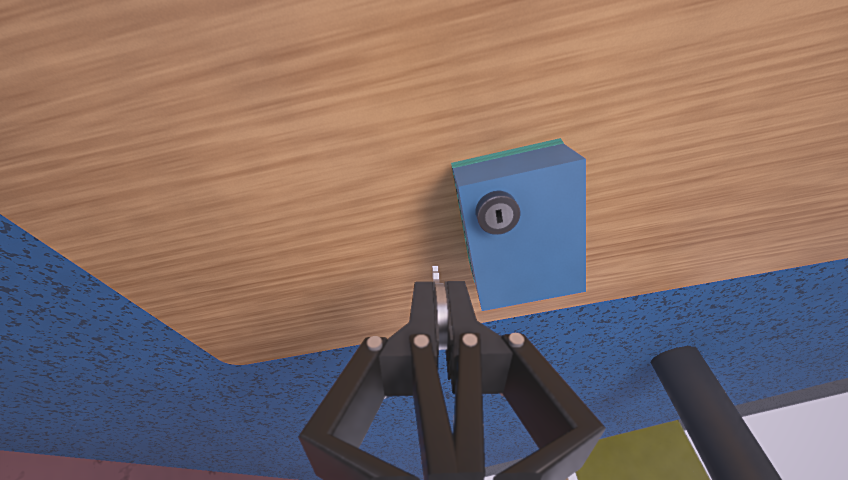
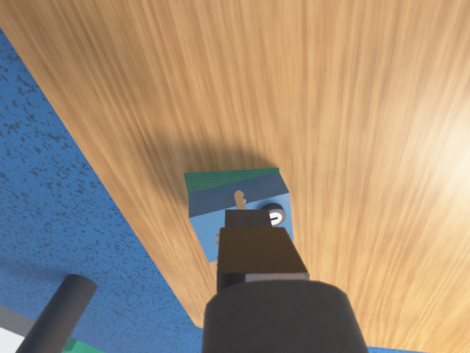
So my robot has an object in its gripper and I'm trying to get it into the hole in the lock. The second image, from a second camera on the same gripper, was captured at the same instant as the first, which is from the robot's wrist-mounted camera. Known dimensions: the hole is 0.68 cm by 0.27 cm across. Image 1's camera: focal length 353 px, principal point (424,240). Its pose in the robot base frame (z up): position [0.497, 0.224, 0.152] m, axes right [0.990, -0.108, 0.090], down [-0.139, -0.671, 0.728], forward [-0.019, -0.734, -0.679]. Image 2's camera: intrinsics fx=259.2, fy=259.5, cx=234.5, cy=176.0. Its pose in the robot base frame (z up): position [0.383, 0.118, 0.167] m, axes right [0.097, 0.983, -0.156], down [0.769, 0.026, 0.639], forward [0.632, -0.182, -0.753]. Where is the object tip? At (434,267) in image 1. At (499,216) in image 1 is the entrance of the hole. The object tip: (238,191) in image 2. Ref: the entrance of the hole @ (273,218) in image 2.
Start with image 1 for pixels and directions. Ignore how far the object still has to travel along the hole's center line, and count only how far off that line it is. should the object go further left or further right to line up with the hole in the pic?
further right
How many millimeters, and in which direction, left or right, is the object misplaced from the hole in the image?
34.5 mm, left
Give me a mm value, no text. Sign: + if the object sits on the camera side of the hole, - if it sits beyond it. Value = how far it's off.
-18.3
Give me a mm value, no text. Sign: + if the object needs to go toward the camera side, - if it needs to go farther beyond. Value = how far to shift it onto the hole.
18.3
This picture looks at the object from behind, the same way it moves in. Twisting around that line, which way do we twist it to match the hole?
Counterclockwise.
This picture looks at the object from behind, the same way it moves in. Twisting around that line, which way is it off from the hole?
Clockwise.
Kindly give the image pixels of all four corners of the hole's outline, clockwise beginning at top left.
(495,210), (501,208), (503,222), (497,223)
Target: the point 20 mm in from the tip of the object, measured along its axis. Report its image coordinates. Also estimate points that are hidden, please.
(437,293)
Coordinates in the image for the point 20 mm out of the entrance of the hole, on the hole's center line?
(509,238)
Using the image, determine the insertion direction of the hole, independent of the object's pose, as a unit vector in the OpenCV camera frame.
[-0.02, -0.49, 0.87]
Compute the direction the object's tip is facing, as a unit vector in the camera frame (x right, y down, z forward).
[-0.04, -0.49, 0.87]
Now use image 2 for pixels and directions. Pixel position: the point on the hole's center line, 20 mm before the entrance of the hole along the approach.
(281,240)
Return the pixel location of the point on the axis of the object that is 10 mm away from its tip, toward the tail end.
(241,202)
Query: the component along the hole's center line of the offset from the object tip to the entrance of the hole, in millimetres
0.2
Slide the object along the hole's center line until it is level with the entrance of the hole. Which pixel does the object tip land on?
(238,191)
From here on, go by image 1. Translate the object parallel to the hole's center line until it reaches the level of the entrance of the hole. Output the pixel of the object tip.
(434,267)
